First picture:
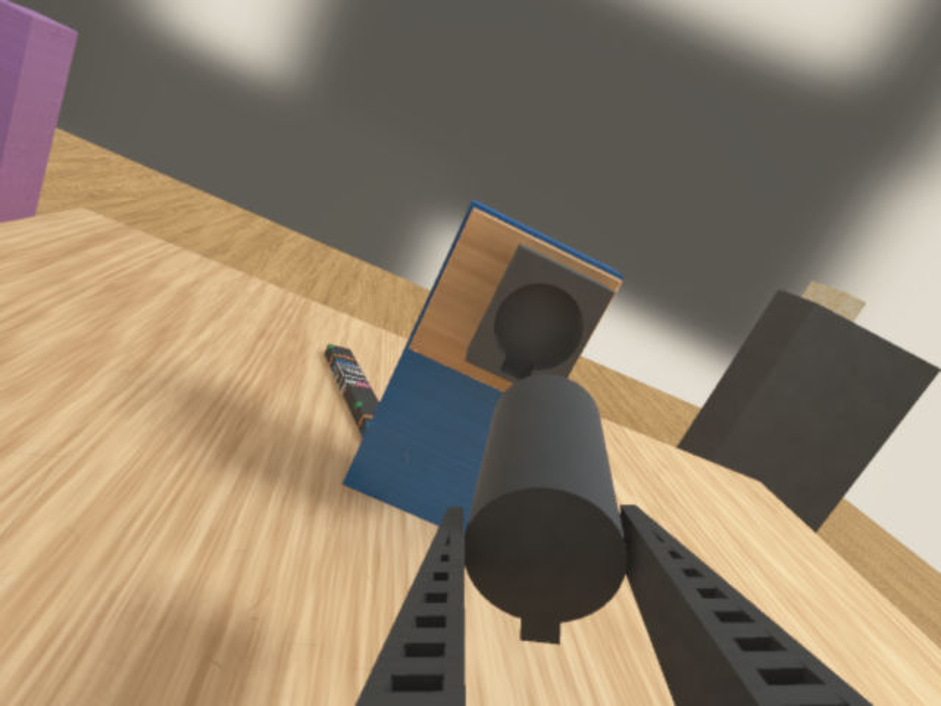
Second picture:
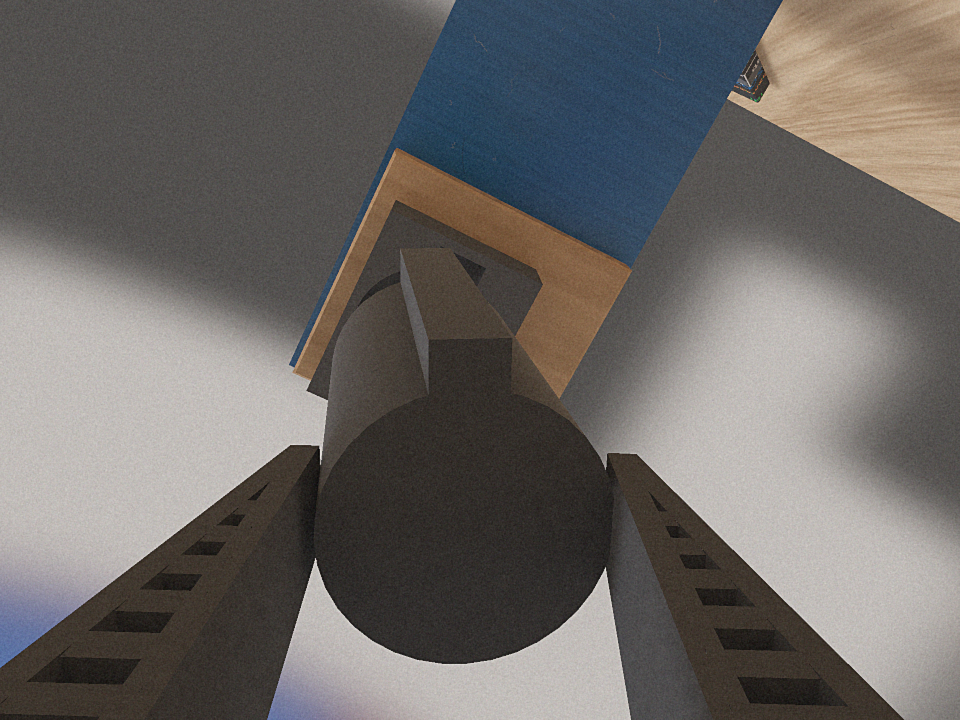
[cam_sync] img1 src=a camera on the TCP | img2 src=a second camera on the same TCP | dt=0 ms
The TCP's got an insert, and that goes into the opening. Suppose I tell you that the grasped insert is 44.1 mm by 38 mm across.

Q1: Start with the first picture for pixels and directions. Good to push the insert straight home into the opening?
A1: Not yet. Tilt the insert's back end 7° right, pivoting on its tip. Twist it 26° clockwise, as seen from its back end. Shift the insert 8.2 mm right and 15.1 mm closer to the camera. Then push it straight in.
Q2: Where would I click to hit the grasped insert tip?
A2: (546, 424)
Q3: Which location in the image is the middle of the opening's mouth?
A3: (538, 327)
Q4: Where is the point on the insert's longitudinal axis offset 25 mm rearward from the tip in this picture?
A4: (545, 459)
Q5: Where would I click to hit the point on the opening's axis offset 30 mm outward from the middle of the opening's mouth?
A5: (544, 344)
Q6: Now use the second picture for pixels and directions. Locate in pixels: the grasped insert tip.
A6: (425, 369)
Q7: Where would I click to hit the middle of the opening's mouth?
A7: (422, 338)
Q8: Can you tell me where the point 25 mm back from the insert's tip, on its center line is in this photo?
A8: (436, 410)
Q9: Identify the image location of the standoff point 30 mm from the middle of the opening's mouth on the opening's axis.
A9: (418, 371)
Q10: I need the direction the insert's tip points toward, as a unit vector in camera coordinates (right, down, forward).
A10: [-0.14, -0.28, 0.95]
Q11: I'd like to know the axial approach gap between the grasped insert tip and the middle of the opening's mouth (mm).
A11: 76.4
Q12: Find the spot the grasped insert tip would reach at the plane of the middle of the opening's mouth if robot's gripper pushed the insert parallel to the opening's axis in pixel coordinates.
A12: (433, 283)
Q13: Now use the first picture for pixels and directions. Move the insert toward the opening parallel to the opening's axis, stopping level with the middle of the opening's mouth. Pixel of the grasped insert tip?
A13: (530, 361)
